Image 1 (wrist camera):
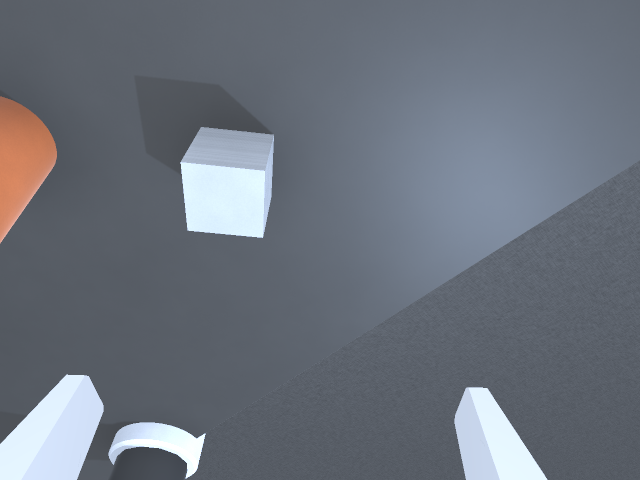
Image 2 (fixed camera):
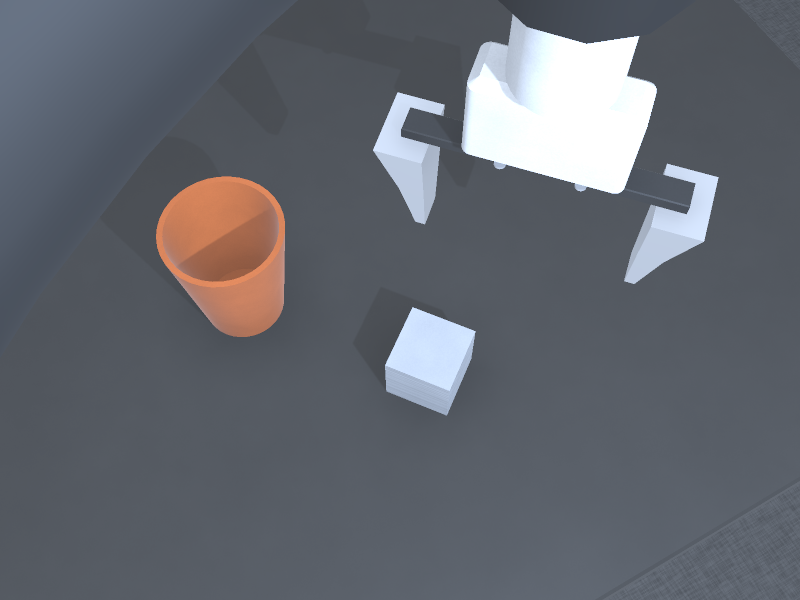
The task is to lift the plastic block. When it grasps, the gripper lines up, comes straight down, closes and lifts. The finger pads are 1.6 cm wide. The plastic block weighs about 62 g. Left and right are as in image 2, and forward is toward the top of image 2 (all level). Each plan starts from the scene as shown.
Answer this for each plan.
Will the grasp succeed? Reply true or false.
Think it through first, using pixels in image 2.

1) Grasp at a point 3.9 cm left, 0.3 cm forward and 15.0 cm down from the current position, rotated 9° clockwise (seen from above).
Open fingertips: [366, 324] and [506, 391]
Their height above the table: 1.2 cm
Way in: clear.
The fingers overlap it by 3.0 cm from their tips.
Width at the pads: 4.1 cm
Once gripped, the pads press on it head-on.
Weight: about 62 g
Center of mass: [429, 362], 0.8 cm horizontally from the middle of where it's gripped
The pads can hold that.
Answer: true

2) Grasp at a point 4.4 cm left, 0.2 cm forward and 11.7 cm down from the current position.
Open fingertips: [351, 313] and [509, 361]
Their height above the table: 4.5 cm
Way in: clear.
Between the pads: nothing. They close 0.3 cm short of it.
Answer: false

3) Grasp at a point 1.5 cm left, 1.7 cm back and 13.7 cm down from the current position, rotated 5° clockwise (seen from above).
Open fingertips: [402, 350] and [554, 410]
Their height above the table: 2.5 cm
Way in: a finger hits the plastic block at [393, 346].
Answer: false

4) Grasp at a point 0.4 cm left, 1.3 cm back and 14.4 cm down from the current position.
Open fingertips: [418, 355] and [572, 402]
Their height above the table: 1.8 cm
Way in: a finger hits the plastic block at [409, 347].
Answer: false

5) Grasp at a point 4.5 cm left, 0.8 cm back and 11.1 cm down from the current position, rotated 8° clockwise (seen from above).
Open fingertips: [353, 314] and [504, 383]
Their height above the table: 5.0 cm
Way in: clear.
Between the pads: nothing. They close 0.8 cm short of it.
Answer: false
